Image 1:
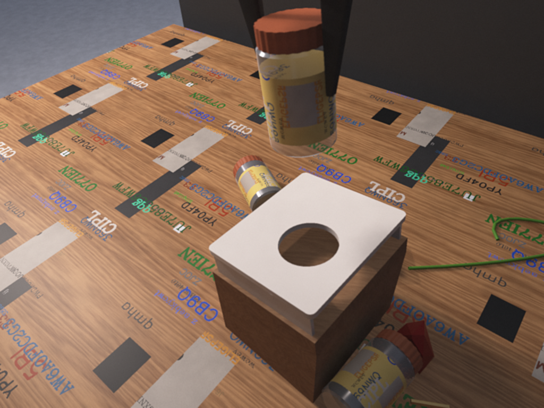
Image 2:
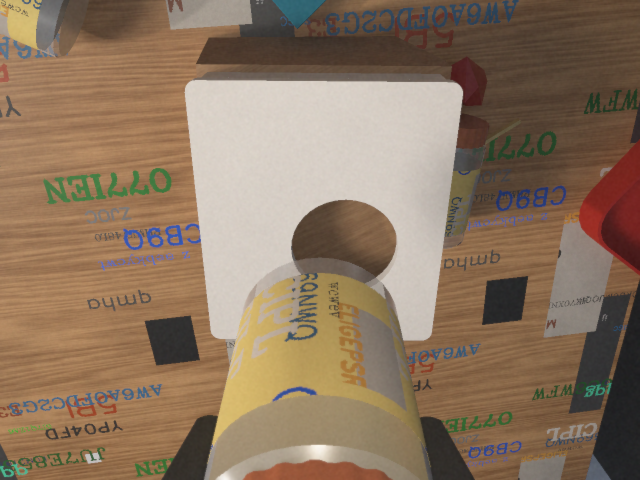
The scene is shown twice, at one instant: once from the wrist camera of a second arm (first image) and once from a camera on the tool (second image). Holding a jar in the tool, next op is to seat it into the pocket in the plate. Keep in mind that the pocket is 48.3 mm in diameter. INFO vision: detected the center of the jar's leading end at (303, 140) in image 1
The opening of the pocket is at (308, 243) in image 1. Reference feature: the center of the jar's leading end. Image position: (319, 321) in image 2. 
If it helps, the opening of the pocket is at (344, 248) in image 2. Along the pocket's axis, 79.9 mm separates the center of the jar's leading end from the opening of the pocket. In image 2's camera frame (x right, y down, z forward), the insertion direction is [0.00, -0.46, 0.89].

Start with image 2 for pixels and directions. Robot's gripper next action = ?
Move the jar 10 mm right and 19 mm to the far side. Then guide it straight in.
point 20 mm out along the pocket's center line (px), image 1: (306, 224)
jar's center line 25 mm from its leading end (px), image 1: (300, 107)
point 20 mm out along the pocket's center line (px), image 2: (346, 271)
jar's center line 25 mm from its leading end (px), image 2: (319, 379)
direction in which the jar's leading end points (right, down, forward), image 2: [0.00, -0.46, 0.89]
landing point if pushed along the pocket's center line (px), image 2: (320, 211)
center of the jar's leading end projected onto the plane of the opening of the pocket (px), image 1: (312, 224)
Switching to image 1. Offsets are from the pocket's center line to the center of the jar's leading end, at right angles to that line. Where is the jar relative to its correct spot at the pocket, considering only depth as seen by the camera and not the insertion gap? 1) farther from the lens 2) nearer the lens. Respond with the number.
1
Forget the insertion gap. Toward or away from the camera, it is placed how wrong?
Too far away from the camera
